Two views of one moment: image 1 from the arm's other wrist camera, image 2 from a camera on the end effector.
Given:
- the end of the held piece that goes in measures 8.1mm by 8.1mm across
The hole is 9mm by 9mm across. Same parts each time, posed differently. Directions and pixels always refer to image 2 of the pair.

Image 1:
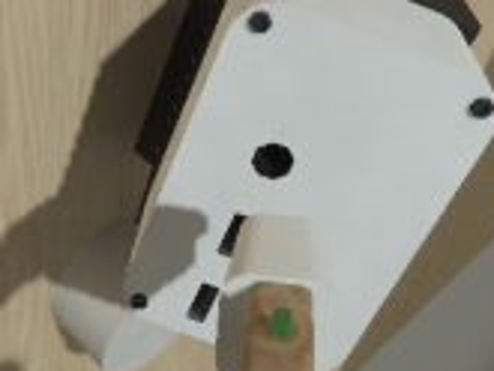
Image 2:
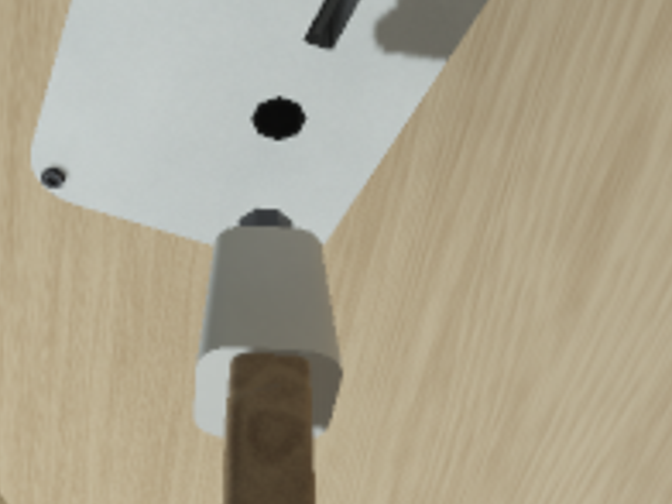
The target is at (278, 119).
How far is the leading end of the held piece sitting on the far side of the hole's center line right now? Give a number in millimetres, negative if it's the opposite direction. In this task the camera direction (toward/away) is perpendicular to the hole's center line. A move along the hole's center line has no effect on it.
-0.7
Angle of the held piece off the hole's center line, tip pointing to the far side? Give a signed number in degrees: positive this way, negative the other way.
-3
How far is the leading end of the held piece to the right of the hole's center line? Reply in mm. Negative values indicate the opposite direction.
-1.8
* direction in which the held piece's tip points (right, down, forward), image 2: [0.07, -0.76, 0.65]

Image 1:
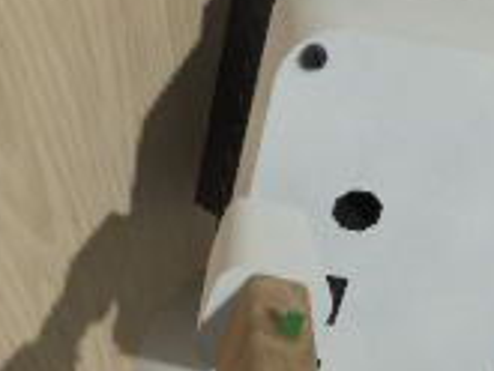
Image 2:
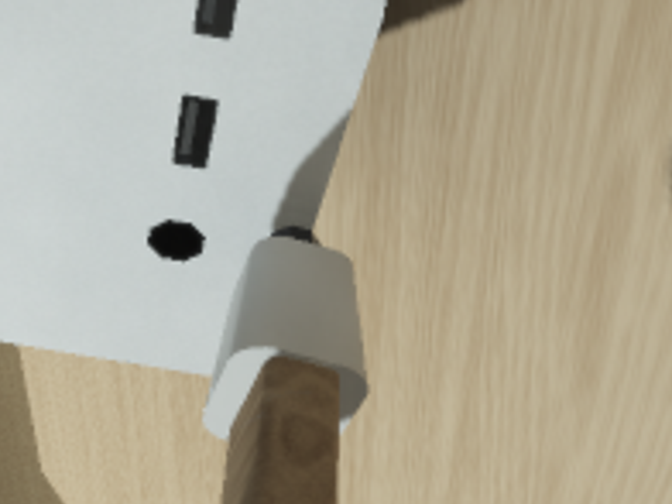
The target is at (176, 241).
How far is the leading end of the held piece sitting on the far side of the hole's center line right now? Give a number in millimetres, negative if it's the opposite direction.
-2.7
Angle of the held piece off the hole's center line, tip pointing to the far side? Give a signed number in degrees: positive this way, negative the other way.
0
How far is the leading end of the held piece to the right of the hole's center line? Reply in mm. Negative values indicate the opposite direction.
+18.5
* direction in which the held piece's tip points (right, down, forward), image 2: [0.15, -0.71, 0.69]

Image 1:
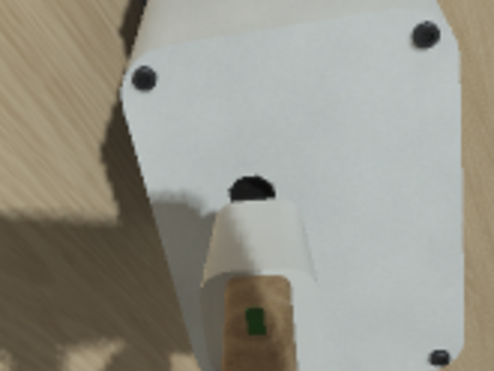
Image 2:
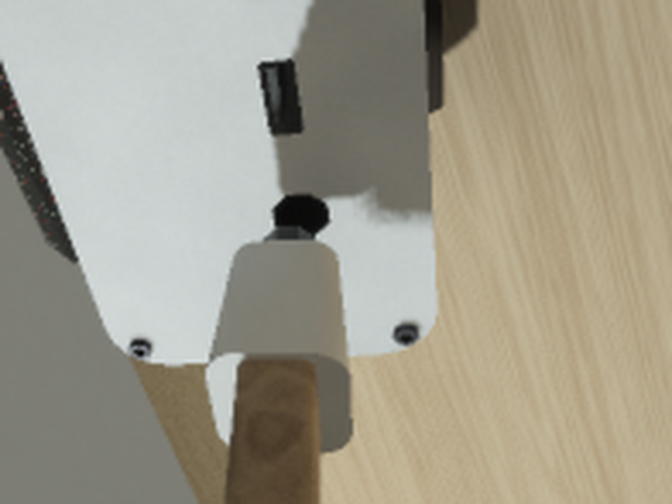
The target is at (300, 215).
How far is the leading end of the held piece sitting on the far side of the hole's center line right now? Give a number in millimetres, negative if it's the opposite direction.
+0.1
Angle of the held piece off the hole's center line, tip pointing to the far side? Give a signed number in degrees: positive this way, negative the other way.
-3
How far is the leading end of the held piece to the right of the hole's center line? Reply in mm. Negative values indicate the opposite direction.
-1.6
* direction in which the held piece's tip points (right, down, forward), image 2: [0.13, -0.71, 0.69]

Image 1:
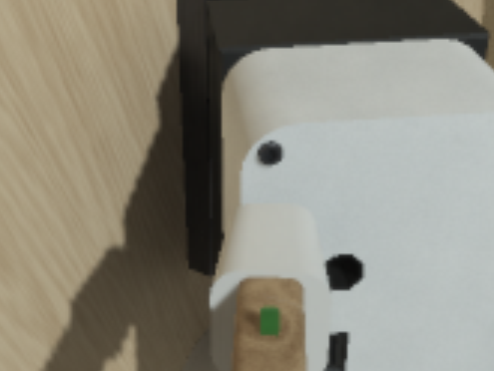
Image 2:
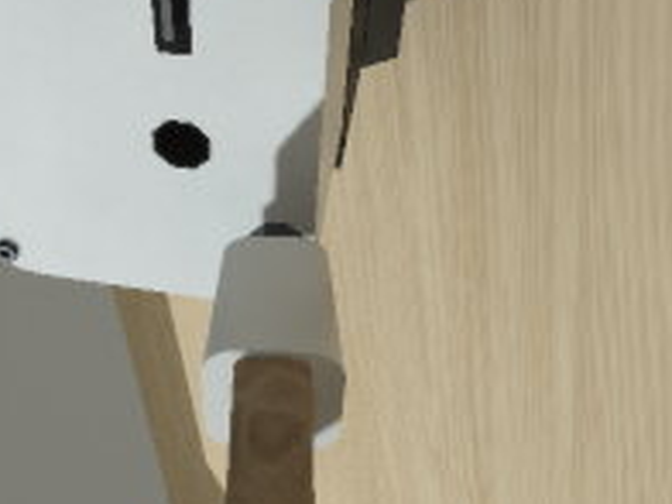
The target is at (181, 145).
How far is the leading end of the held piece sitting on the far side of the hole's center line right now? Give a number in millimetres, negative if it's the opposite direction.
+11.1
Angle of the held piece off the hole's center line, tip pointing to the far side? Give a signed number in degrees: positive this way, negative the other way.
+2
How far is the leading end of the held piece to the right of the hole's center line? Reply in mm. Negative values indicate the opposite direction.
+17.9
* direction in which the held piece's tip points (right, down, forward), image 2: [0.10, -0.72, 0.69]
